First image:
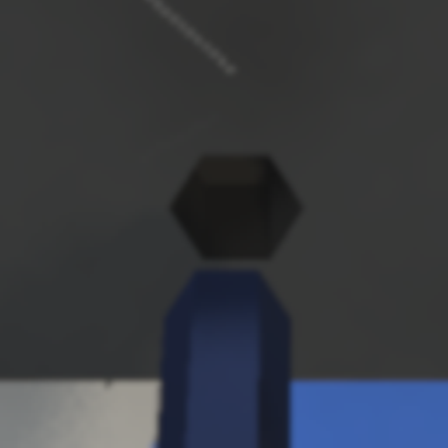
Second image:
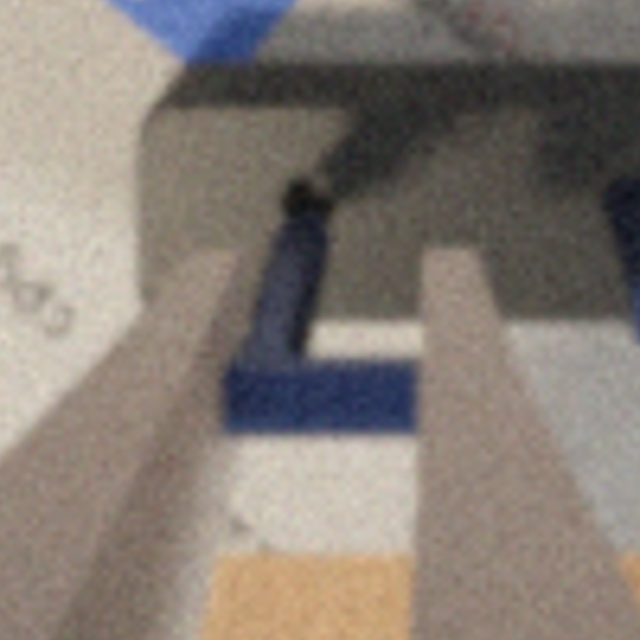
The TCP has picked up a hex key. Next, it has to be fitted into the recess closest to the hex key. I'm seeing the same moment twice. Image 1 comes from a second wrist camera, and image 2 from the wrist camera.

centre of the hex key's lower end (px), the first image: (227, 313)
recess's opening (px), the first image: (236, 207)
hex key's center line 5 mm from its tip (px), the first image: (225, 380)
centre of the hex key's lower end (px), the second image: (303, 237)
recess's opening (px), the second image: (308, 203)
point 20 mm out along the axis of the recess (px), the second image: (289, 277)
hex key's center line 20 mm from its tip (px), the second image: (282, 320)
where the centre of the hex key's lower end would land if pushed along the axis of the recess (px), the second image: (310, 206)
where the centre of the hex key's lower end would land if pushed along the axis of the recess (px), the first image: (230, 203)
